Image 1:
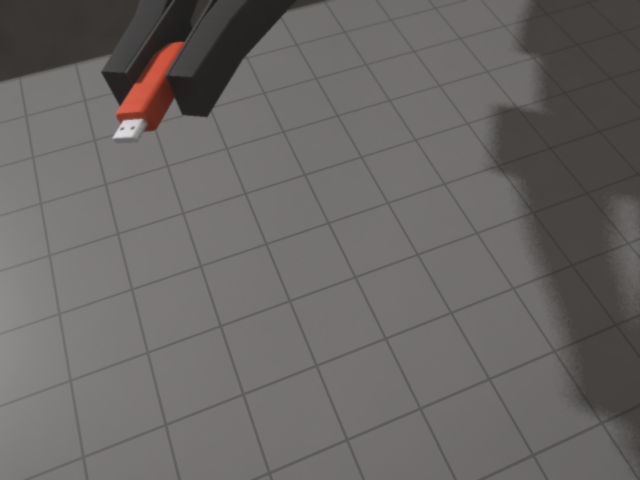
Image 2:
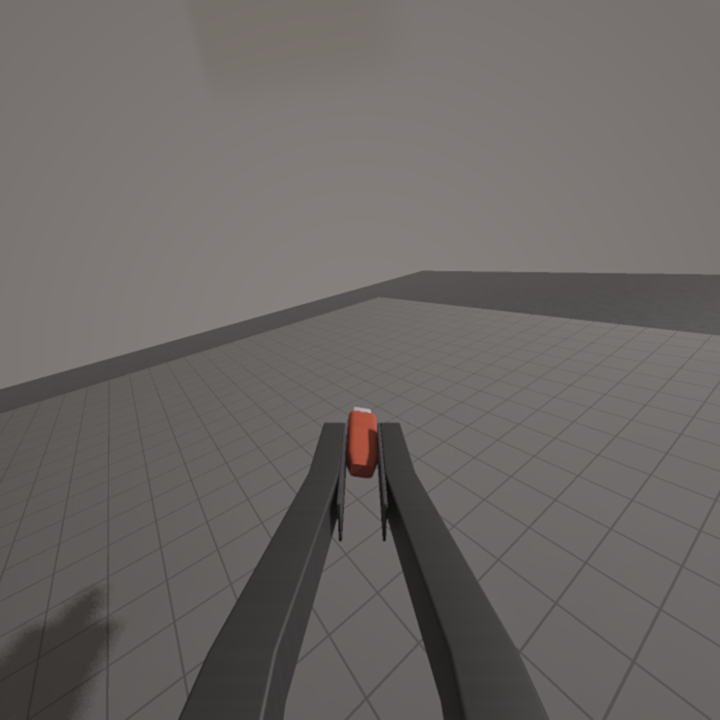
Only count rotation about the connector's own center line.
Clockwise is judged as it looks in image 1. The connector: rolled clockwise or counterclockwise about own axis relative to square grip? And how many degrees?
11 deg counterclockwise

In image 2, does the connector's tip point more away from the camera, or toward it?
Away

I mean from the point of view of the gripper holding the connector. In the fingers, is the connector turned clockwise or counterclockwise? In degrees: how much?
11 deg clockwise

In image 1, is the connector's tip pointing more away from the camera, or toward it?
Toward

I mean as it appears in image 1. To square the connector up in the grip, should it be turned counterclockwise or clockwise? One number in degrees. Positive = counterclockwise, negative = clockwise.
-11

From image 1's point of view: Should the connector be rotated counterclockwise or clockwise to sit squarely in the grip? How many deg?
11 deg clockwise
